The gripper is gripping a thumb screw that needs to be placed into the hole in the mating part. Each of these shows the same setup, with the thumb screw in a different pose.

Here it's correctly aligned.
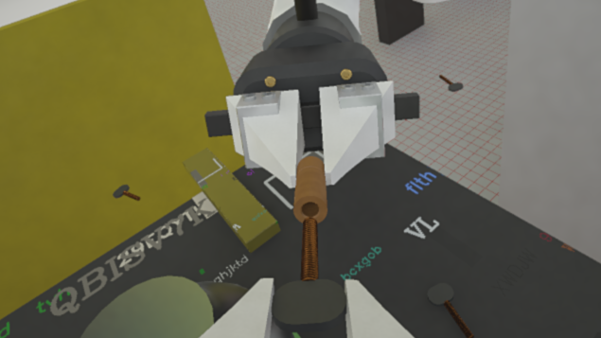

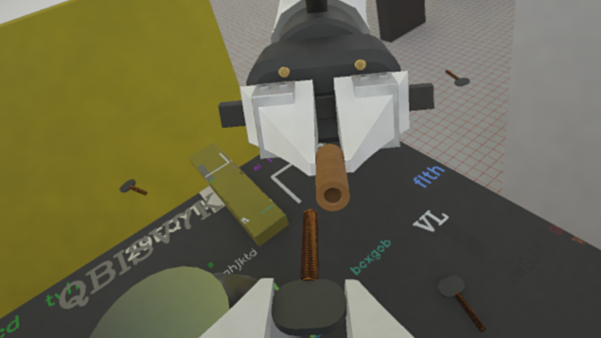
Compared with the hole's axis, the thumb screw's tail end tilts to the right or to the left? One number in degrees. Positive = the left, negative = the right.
0
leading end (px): [310, 214]
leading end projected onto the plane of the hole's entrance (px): [310, 200]

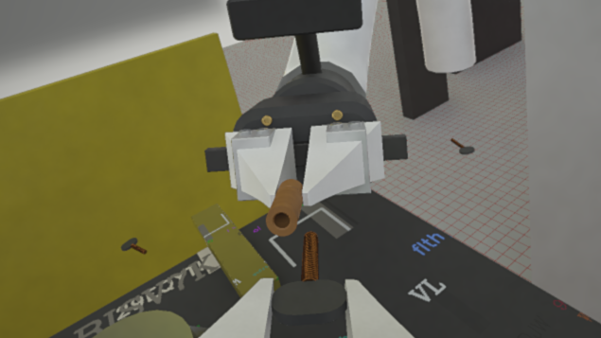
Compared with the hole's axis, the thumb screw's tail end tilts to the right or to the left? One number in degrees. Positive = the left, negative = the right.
-3
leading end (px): [310, 238]
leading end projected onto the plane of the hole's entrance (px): [313, 220]

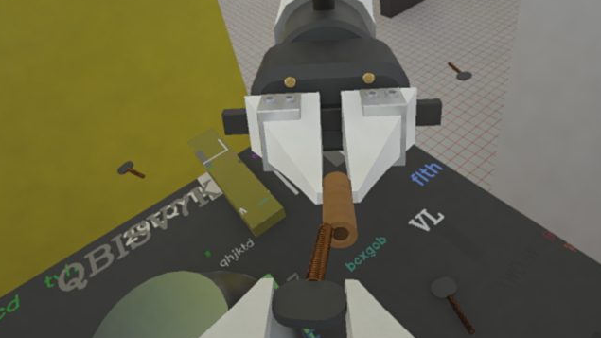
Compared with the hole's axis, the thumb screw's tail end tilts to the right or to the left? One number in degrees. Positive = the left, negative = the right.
8
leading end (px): [326, 229]
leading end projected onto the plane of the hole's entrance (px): [326, 223]

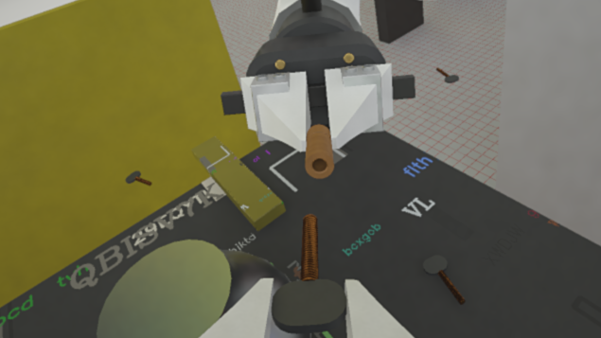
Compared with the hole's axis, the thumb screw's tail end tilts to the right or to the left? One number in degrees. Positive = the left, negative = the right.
0
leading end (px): [310, 220]
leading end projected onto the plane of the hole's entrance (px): [310, 170]
